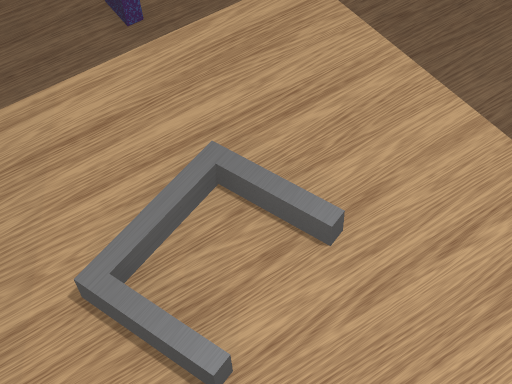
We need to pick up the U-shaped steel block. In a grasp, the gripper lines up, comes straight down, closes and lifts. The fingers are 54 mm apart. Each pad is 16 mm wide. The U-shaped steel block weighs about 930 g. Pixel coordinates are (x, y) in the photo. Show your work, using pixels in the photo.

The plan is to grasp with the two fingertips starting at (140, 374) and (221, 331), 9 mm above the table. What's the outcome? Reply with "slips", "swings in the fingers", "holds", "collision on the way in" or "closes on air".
Way in: clear.
The fingers overlap it by 14 mm from their tips.
Width at the pads: 24 mm
Once gripped, the pads press on it about 20° from head-on.
Weight: about 930 g
Center of mass: (195, 242), 76 mm horizontally from the middle of where it's gripped
That's more twist than the pads can resist.
Answer: swings in the fingers
